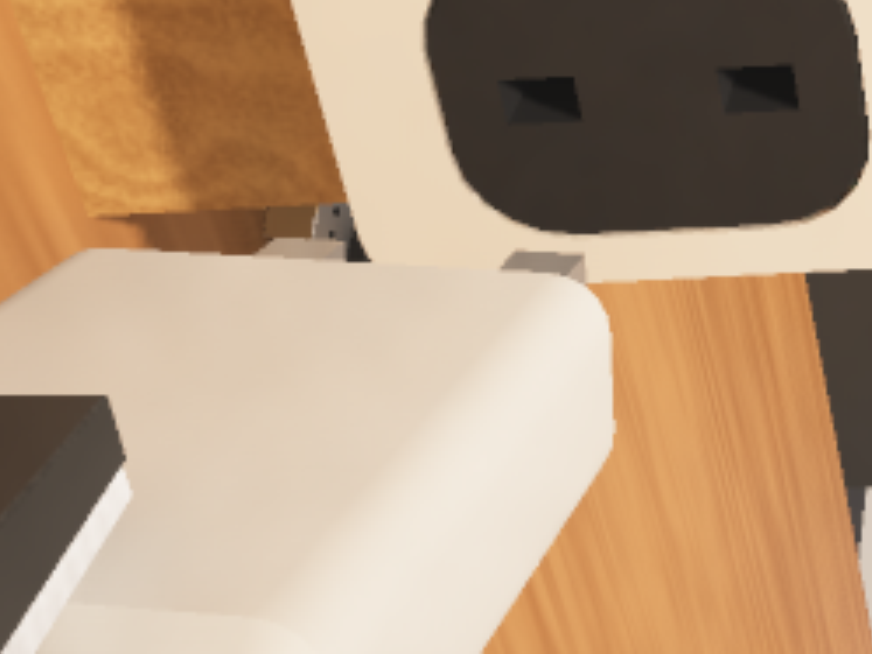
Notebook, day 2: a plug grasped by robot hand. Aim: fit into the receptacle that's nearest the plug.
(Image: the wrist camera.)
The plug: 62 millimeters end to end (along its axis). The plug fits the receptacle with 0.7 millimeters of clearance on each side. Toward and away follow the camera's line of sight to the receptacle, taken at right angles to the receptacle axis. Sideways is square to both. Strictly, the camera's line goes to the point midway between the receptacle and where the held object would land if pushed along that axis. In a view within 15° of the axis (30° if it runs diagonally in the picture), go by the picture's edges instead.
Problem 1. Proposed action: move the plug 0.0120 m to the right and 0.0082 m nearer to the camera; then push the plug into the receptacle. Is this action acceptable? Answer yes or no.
No. Swing the plug's tail end 11° to the right and 10° further from the camera, pivoting on its tip. Turn it 4° anticlockwise, as seen from its tail end. Then make that move, and slide it straight in.
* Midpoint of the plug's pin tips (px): (433, 264)
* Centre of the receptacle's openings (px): (648, 95)
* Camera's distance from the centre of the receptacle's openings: 18.4 cm
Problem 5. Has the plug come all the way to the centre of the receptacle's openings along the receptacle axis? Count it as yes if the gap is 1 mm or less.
No
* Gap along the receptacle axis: 0.0233 m
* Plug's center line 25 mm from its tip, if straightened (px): (327, 478)
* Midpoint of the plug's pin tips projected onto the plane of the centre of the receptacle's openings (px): (508, 113)
